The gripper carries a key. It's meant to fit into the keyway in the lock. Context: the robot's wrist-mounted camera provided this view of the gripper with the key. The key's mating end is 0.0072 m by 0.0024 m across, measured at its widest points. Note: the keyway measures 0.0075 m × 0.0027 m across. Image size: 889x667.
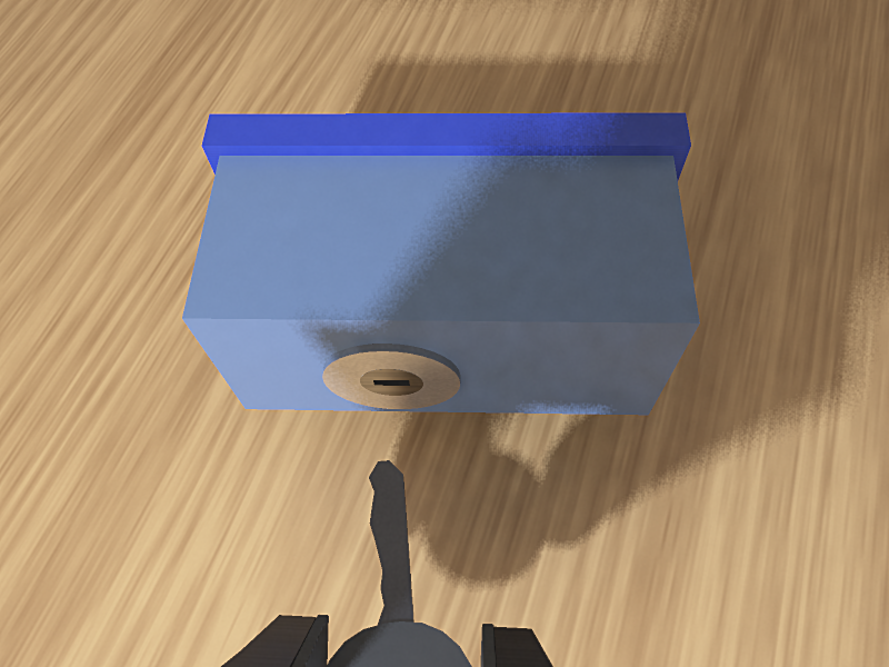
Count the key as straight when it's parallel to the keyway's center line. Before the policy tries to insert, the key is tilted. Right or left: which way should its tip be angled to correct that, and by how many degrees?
Right, 7 degrees
